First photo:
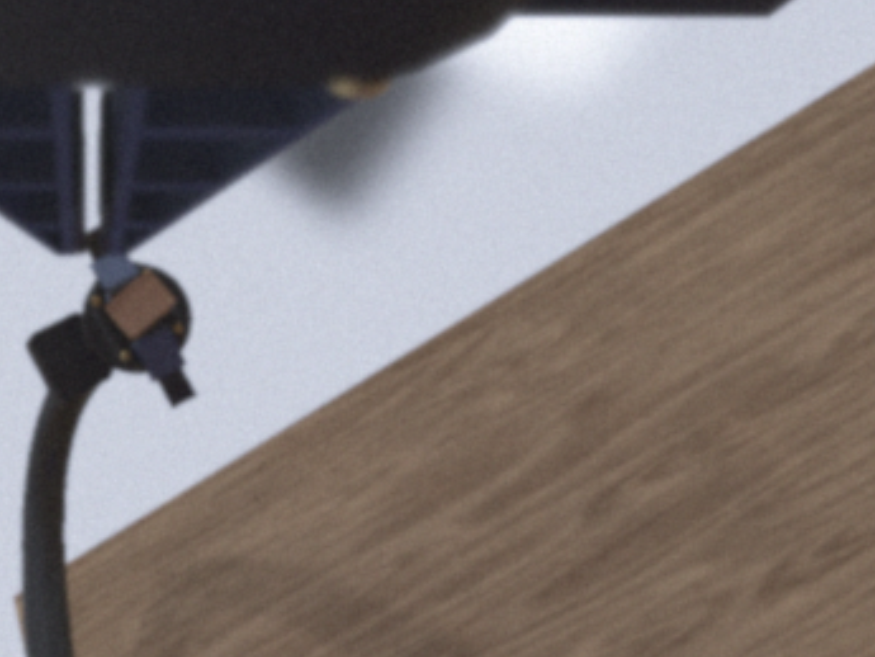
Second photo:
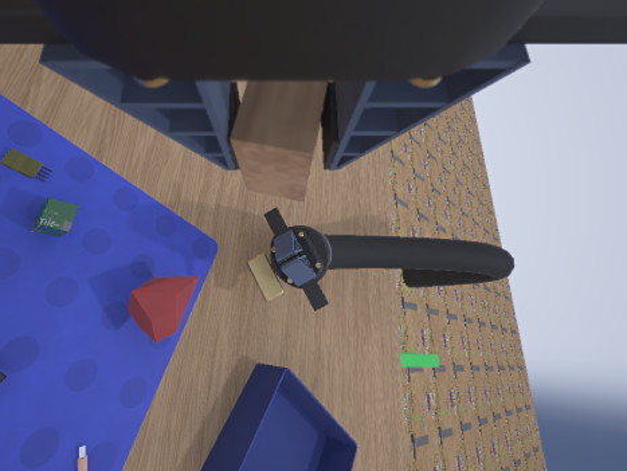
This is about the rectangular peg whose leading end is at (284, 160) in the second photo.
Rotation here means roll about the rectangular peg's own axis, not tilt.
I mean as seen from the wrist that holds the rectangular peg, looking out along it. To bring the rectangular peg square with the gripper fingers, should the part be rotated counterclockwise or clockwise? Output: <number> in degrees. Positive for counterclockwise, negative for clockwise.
13
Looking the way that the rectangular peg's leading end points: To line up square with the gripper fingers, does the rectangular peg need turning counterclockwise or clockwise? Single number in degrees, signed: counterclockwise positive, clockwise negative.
13
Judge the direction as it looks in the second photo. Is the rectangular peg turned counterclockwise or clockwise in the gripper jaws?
clockwise
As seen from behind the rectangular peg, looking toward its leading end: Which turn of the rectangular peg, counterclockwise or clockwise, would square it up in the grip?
counterclockwise
